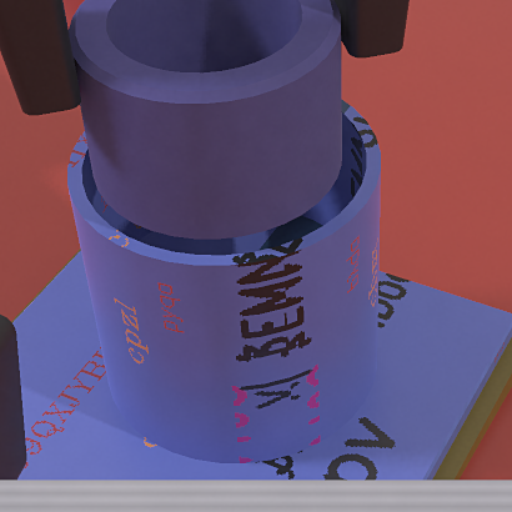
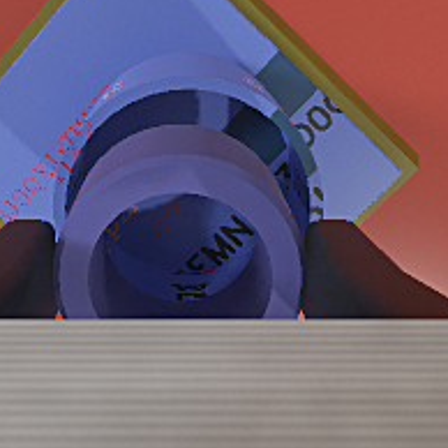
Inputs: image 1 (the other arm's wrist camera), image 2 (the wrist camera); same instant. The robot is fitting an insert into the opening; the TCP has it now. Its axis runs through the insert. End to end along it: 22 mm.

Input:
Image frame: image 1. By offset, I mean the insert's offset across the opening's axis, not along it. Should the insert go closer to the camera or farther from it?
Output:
Farther
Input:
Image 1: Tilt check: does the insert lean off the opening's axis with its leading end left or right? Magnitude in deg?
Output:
0°
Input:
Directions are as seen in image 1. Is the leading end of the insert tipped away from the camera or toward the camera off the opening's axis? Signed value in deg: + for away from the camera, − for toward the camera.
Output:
0
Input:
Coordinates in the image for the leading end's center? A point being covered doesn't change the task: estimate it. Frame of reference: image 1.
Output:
(217, 157)
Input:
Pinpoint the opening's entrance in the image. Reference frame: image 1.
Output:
(224, 160)
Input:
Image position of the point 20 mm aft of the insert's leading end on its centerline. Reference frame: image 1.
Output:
(205, 29)
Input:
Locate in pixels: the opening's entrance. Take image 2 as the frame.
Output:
(187, 213)
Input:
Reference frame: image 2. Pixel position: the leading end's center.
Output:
(180, 230)
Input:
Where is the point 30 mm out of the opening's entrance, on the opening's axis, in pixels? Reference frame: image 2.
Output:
(190, 282)
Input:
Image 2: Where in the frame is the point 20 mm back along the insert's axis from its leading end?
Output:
(180, 276)
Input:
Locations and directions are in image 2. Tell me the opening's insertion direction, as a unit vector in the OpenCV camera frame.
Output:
[0.00, -0.33, 0.95]
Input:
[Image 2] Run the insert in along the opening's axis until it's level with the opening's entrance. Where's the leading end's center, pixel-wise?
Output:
(180, 225)
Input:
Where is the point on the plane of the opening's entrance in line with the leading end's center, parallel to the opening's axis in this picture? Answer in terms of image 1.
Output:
(219, 171)
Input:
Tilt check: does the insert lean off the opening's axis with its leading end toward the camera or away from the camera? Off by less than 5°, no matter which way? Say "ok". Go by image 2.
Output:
ok
